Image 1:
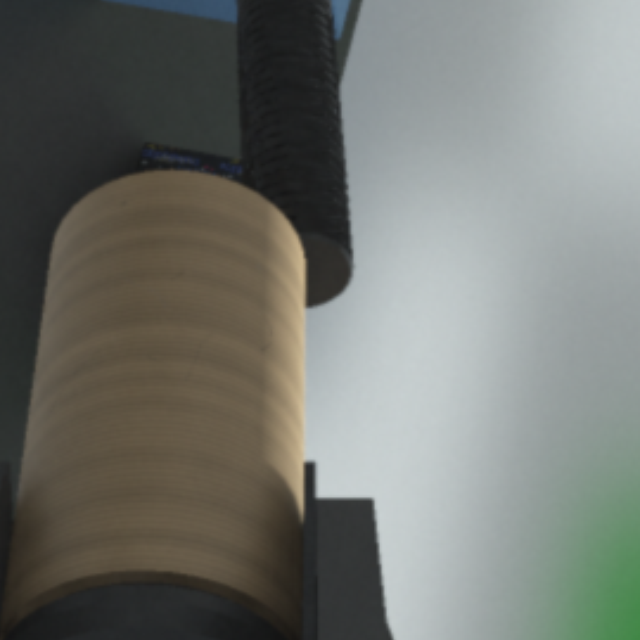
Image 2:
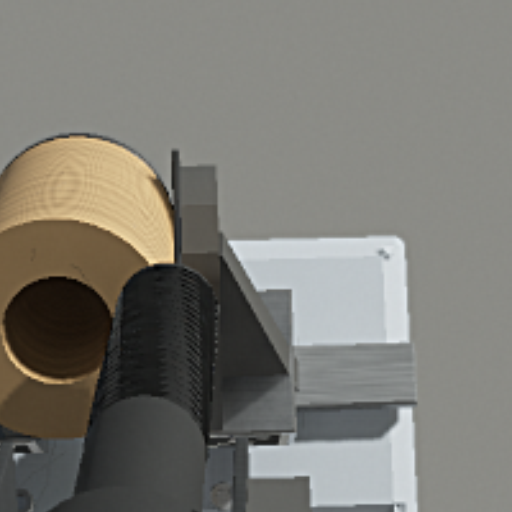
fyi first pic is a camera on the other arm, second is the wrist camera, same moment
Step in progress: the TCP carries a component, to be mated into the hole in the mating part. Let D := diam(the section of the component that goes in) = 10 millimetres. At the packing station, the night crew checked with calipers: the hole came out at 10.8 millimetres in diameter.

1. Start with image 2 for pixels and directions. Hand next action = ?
Swing the component's rear end 2 deg to the right and 4 deg toward the viewer, pivoting on its tip. Move the component 10.2 mm to the left and 3.9 mm away from the viewer. Then slide it straight in.
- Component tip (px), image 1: [300, 274]
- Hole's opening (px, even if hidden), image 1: [178, 268]
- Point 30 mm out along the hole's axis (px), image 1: [192, 61]
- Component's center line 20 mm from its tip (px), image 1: [291, 123]
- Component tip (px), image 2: [167, 309]
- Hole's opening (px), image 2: [58, 330]
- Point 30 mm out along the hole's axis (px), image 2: [36, 431]
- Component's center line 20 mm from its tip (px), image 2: [155, 384]
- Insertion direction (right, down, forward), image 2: [-0.06, -0.26, 0.96]
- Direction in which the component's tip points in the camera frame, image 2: [-0.01, -0.32, 0.95]
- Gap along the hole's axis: 1.6 mm
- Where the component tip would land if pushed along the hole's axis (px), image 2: [167, 304]
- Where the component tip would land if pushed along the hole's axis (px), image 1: [300, 287]
